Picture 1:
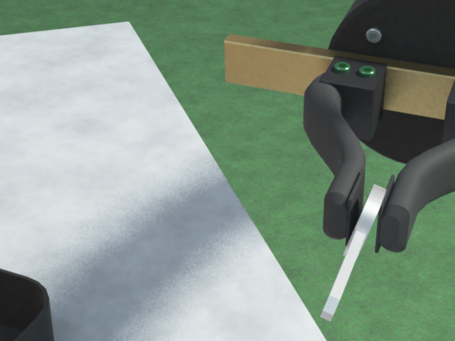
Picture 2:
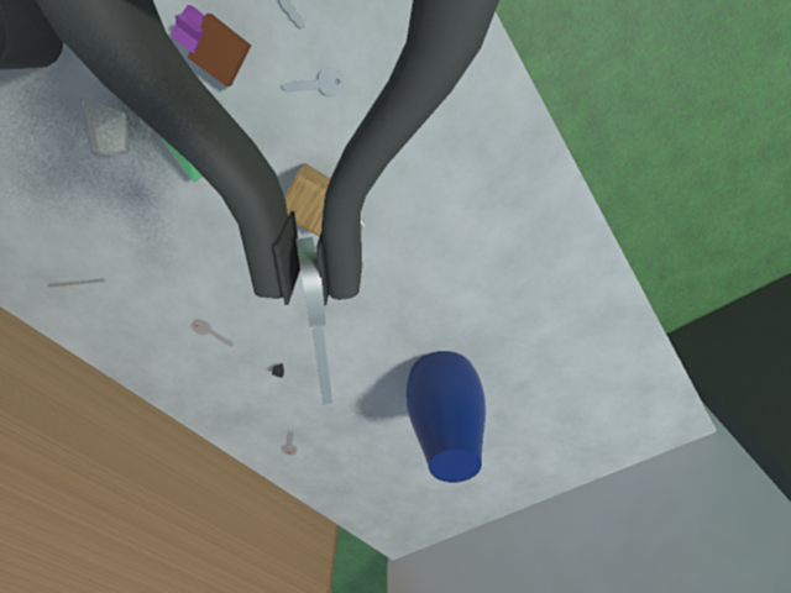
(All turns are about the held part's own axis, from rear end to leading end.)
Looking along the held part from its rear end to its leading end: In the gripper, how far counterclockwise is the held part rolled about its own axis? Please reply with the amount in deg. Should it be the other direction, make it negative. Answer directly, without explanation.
15
